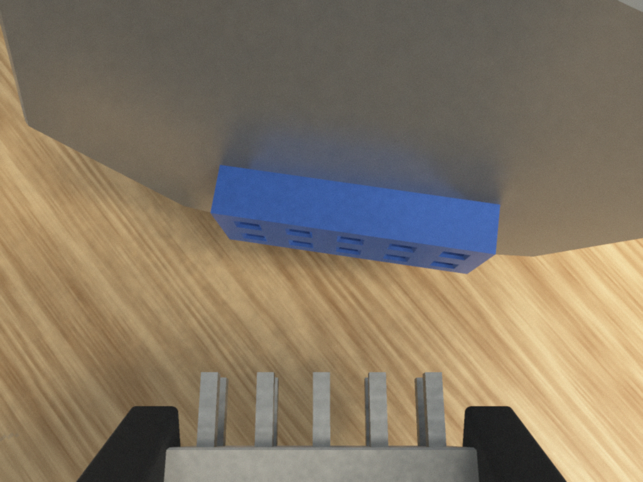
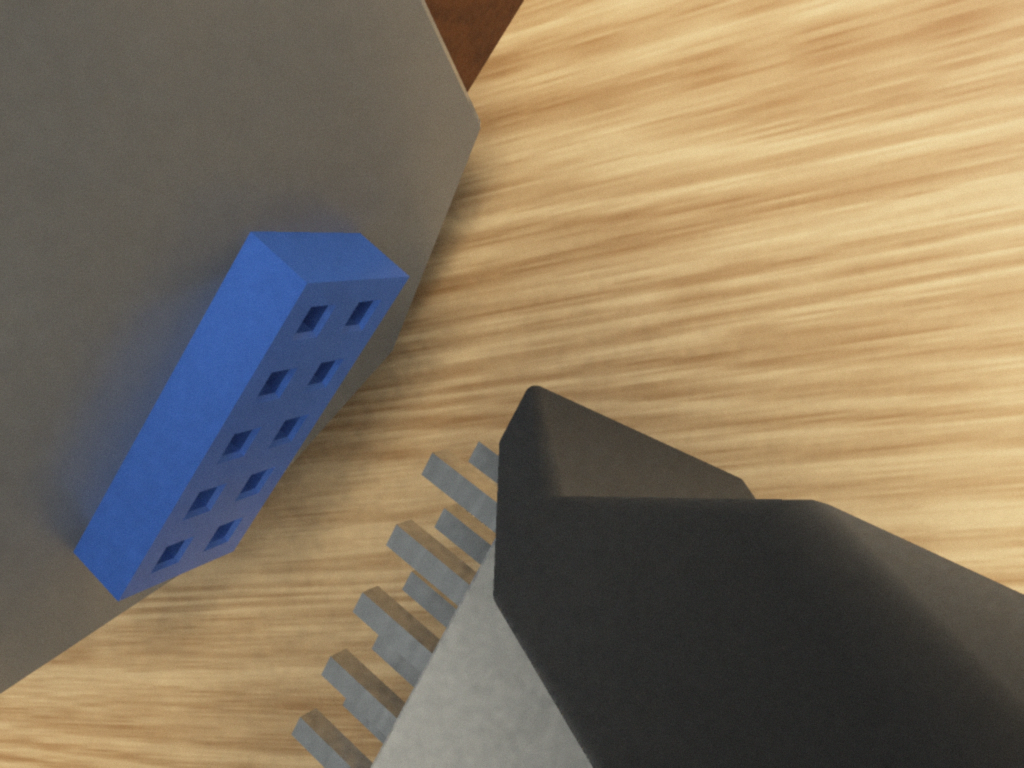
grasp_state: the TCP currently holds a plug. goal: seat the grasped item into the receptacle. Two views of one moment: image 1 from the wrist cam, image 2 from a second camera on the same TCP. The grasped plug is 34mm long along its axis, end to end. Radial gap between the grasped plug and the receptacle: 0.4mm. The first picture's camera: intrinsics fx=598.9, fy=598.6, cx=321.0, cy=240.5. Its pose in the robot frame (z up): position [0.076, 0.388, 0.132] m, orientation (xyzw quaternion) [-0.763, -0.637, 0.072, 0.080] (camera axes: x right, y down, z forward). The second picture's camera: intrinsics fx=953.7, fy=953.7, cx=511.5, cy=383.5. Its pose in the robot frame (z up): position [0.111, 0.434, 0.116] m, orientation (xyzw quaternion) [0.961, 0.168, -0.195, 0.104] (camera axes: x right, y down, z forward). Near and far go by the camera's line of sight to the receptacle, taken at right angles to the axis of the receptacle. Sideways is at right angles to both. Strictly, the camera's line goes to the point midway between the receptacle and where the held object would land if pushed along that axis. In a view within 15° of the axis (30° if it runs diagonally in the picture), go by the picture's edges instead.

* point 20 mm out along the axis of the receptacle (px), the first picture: (331, 372)
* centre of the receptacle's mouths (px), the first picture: (349, 246)

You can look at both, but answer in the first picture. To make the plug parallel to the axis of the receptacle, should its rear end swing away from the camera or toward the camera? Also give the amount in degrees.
6° away
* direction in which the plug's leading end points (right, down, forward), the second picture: [-0.76, -0.53, 0.38]

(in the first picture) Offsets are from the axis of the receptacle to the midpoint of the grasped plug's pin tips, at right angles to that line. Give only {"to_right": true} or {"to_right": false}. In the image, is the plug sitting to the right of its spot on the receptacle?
{"to_right": false}

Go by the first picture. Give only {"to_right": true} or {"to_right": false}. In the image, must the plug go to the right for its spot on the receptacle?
{"to_right": true}
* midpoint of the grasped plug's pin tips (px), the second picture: (390, 587)
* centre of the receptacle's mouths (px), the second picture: (264, 438)

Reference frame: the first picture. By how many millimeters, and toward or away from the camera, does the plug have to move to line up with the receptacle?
1.2 mm away from the camera.
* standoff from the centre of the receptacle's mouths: 20.7 mm
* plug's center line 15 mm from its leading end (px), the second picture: (504, 686)

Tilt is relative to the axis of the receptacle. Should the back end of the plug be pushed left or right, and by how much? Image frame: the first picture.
Left, 9°

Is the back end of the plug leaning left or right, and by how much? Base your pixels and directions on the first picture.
Right, 9°
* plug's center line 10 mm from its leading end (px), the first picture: (321, 445)
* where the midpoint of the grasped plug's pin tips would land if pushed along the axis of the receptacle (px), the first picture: (341, 243)
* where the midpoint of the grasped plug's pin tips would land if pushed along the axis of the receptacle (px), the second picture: (251, 449)
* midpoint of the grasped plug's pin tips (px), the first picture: (321, 375)
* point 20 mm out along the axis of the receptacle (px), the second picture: (398, 569)
